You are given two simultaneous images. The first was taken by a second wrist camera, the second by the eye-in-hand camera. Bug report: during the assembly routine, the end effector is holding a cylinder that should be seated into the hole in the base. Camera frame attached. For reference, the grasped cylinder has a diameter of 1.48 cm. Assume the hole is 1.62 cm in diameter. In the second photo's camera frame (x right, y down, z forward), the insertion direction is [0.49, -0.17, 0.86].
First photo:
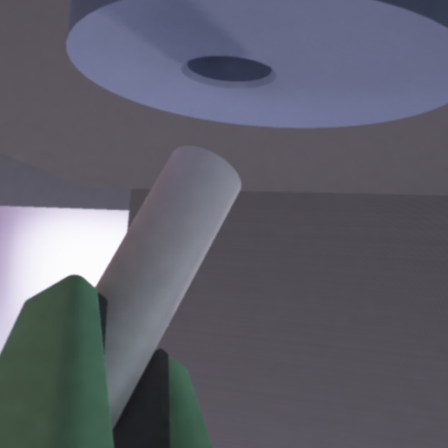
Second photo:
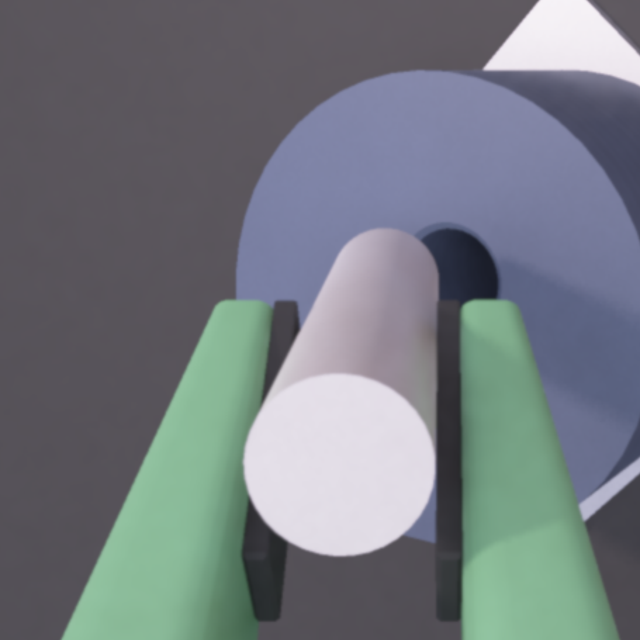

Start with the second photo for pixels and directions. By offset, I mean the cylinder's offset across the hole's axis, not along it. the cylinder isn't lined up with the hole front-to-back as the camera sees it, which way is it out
forward, toward the camera
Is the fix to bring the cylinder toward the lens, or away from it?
Away from the lens, 1 mm.
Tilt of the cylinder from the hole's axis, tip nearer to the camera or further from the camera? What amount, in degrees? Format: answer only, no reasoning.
28° further
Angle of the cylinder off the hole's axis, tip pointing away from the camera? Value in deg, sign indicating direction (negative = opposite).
+28
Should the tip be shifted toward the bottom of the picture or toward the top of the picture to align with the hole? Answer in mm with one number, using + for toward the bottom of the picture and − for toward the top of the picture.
+3
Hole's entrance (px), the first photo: [228, 73]
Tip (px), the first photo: [205, 172]
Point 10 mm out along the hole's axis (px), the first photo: [223, 125]
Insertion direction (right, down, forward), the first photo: [0.10, -0.99, 0.00]
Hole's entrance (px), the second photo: [448, 281]
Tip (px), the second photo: [385, 280]
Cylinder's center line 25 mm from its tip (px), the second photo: [375, 319]
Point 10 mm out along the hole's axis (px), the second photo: [415, 291]
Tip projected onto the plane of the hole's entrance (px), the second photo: [450, 262]
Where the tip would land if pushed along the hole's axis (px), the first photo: [216, 75]
